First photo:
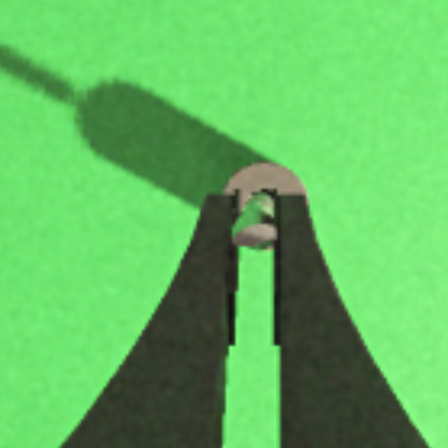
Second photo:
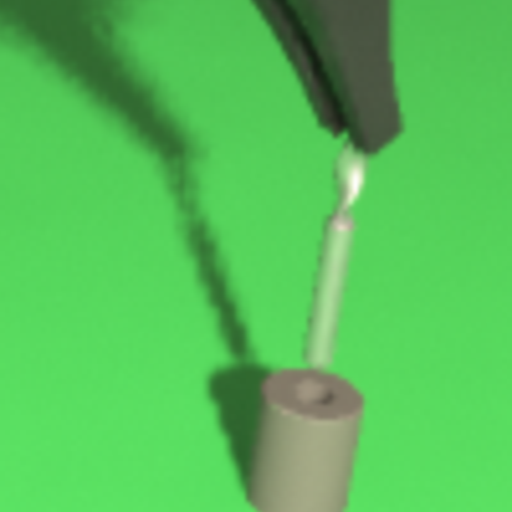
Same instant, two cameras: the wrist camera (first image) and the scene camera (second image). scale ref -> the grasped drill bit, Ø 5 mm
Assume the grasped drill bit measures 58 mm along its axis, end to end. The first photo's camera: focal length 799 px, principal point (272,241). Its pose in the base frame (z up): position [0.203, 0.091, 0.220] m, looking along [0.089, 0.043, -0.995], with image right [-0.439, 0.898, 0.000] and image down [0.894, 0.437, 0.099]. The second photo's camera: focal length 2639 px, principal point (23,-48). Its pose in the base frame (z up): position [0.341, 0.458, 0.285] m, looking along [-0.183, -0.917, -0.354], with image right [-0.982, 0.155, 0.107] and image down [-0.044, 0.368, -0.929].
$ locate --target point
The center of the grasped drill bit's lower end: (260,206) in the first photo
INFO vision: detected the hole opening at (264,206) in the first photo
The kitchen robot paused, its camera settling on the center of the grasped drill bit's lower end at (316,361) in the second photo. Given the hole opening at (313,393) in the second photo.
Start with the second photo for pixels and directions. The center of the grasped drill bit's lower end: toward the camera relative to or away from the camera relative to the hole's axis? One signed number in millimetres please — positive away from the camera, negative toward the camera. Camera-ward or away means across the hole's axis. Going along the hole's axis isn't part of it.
0.7
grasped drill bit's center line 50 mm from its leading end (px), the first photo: (255,229)
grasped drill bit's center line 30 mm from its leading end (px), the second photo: (344,198)
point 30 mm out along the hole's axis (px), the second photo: (340,230)
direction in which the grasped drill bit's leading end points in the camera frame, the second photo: [-0.11, 0.93, 0.36]
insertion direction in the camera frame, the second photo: [-0.11, 0.93, 0.35]
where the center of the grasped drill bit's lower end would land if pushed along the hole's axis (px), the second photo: (311,390)
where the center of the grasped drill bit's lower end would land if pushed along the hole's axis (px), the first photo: (260,205)
